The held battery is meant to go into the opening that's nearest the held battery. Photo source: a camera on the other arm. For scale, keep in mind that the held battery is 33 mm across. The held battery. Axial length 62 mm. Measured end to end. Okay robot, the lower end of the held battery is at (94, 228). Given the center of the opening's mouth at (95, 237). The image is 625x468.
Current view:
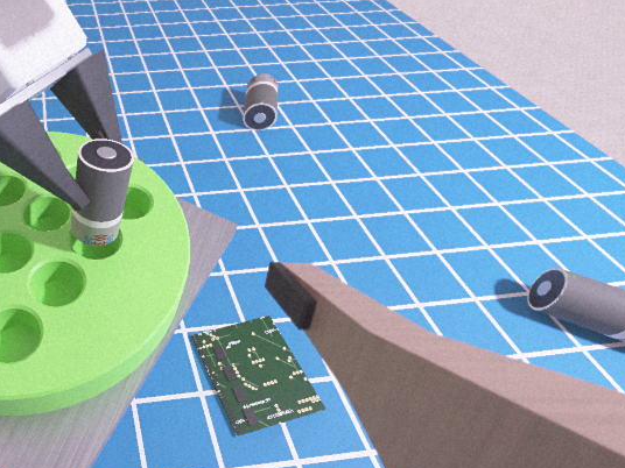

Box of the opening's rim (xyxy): [70, 219, 120, 257]
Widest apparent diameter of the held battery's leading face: 48 px
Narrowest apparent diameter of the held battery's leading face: 33 px
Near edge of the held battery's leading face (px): (94, 246)
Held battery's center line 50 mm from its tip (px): (103, 169)
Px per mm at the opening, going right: 1.4
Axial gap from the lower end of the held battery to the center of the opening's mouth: 10 mm
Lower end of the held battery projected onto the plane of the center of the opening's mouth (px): (94, 237)
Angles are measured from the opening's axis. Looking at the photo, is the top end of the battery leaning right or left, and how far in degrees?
Right, 7°
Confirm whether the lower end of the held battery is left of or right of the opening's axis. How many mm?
Left, 1 mm
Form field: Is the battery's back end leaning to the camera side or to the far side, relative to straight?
The back end leans 5° to the far side.
